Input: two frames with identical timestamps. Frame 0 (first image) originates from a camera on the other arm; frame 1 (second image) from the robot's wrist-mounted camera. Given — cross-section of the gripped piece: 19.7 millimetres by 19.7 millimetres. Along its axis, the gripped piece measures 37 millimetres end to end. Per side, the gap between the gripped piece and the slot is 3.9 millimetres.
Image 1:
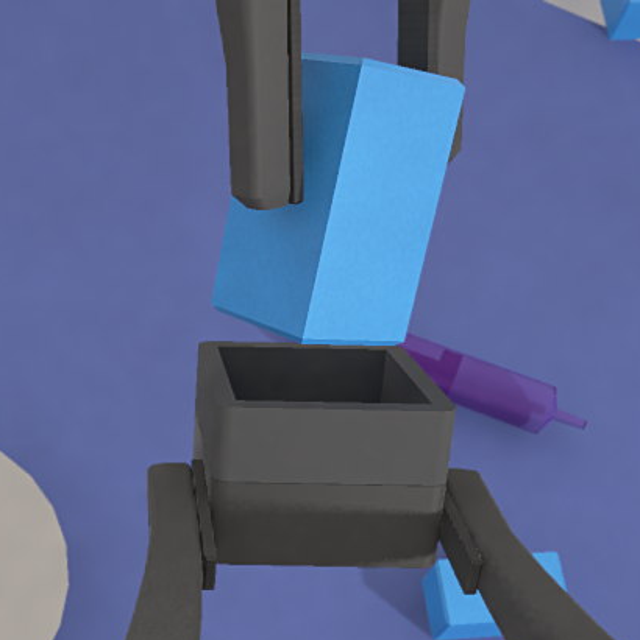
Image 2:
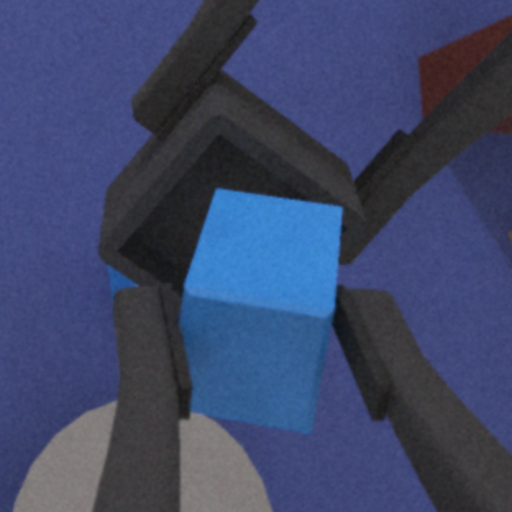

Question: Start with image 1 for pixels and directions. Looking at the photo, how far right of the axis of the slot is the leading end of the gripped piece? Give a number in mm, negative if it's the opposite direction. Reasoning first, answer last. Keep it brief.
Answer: Leading end at (304, 328), slot at (316, 373)
Gap along the axis ≈ 8.3 mm
Pushed straight in, it lands at (300, 383)
Its miss has a component of 15.8 px left
Scale that way ≈ 6.86 px/mm
Offset = 15.8 / 6.86 = 2.3 mm
Final answer: -2.3

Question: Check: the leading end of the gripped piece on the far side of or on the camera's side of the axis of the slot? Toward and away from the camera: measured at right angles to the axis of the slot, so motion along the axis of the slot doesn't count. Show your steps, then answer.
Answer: Image 1: leading end at (304, 328), slot at (316, 373)
Image 2: leading end at (270, 251), slot at (230, 240)
Let g be the gap along the axis, d the offset away from image 1's camera, and s the offset to the right in image 1
s ≈ -2.3 mm
In image 1 it looks 6.2 mm out along the axis: 0.96 g + 0.29 d = 6.2
In image 2 it looks 6.2 mm across the axis (right is positive): -0.82 d - 0.57 s = 6.2
Solving: g = 8.3 mm, d = -6.0 mm
Final answer: Camera's side

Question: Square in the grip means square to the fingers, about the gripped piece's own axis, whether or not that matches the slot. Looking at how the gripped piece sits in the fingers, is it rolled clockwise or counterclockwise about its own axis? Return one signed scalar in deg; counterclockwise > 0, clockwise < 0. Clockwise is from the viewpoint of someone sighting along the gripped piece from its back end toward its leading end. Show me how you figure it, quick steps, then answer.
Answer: Across its leading end, its midline runs from (264, 313) to (348, 344)
Square in the fingers, that would run from (262, 313) to (350, 344)
So it's rolled about 2° clockwise
Final answer: -2

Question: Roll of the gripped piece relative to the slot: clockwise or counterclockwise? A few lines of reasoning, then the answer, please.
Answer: Across its leading end, its midline runs from (264, 313) to (348, 344)
Matched to the slot, that would run from (294, 316) to (316, 341)
So it's rolled about 33° counterclockwise
Final answer: Counterclockwise

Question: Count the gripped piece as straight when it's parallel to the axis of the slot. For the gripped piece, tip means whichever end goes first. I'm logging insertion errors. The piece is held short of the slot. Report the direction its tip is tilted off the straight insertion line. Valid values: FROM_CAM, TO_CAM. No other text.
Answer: TO_CAM

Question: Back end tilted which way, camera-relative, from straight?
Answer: Away from the camera.

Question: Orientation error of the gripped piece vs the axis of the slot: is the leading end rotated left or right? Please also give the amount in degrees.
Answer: Left, 7°

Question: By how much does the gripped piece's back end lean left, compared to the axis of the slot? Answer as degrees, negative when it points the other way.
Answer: -7

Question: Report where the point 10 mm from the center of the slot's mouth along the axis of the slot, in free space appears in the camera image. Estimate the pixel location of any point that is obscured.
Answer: (322, 308)

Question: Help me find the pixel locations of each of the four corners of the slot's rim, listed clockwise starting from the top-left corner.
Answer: (217, 346), (386, 349), (432, 404), (235, 400)

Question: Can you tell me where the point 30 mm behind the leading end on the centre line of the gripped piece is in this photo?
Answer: (351, 115)

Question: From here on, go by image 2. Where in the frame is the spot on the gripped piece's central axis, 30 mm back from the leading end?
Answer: (252, 340)

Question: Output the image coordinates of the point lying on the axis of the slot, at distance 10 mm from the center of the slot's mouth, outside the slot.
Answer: (232, 267)

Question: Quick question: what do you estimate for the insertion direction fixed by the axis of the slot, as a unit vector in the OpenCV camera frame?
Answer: [0.09, -0.45, 0.89]

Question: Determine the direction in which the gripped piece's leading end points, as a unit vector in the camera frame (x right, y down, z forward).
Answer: [0.24, -0.41, 0.88]

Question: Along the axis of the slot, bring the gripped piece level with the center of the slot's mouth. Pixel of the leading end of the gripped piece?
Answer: (267, 228)

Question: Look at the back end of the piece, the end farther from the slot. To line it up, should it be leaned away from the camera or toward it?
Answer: Away

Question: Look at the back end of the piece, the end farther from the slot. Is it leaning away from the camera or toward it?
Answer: Toward it
